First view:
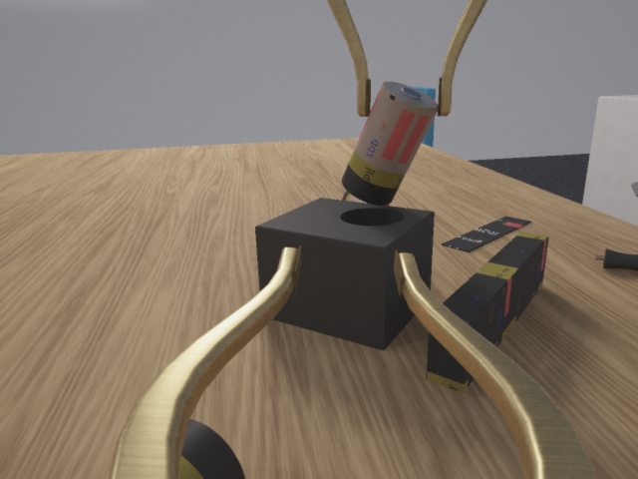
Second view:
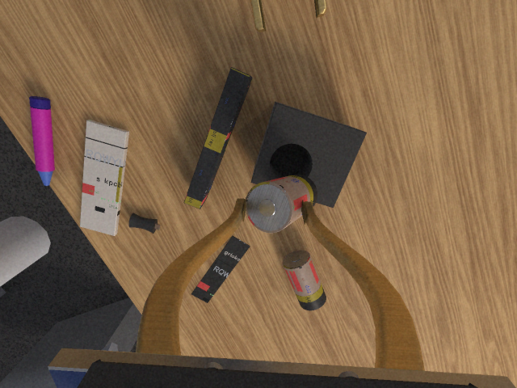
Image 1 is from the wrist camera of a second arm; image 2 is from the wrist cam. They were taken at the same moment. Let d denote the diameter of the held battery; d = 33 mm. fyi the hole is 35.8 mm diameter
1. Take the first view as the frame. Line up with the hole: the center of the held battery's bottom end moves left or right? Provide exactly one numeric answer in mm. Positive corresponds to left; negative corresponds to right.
-3
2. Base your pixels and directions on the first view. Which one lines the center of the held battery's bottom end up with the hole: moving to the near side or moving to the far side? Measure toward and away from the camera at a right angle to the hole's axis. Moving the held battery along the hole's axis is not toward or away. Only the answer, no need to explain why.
Near side
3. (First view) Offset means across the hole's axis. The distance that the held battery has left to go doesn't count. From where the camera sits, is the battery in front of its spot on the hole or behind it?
behind
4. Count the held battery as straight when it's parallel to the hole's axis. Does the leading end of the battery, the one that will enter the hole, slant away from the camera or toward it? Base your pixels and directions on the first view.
away
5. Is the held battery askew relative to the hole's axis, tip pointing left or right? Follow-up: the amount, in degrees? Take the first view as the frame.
Left, 22.3°
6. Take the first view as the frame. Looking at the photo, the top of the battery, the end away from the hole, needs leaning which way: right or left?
left
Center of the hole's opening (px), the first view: (371, 216)
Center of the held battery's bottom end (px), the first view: (366, 189)
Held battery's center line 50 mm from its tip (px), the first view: (402, 113)
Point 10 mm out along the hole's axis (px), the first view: (371, 199)
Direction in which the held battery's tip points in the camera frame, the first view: [-0.33, 0.77, 0.54]
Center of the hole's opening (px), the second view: (290, 165)
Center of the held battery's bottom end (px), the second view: (298, 194)
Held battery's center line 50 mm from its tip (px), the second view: (274, 204)
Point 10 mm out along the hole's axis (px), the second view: (291, 168)
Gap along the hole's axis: 10 mm
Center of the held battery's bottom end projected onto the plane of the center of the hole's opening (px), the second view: (296, 190)
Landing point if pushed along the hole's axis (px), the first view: (366, 205)
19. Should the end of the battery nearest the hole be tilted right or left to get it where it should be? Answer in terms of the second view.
left
